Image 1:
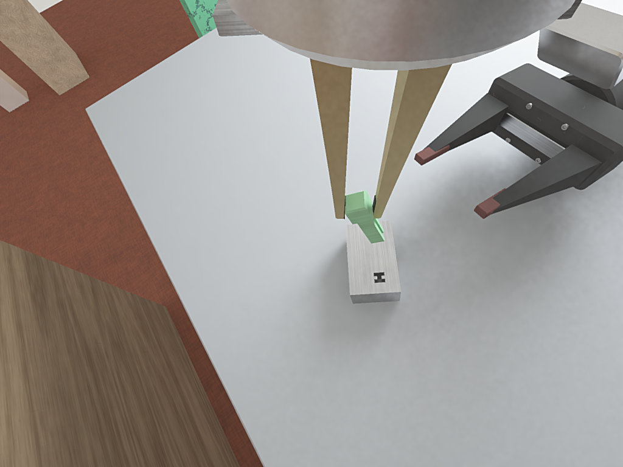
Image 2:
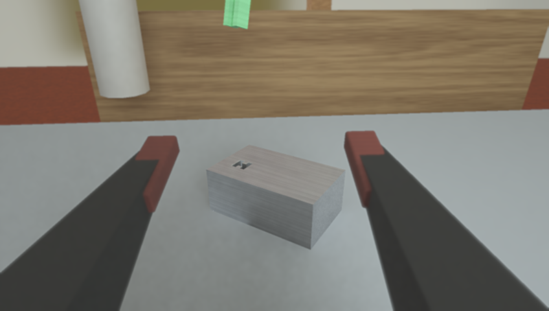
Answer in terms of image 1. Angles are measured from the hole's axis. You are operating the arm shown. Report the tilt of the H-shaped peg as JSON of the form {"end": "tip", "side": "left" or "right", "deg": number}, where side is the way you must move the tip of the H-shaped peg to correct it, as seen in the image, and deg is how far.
{"end": "tip", "side": "left", "deg": 14}
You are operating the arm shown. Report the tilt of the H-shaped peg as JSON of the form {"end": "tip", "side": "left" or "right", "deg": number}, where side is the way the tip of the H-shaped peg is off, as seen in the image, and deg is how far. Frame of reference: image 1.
{"end": "tip", "side": "right", "deg": 14}
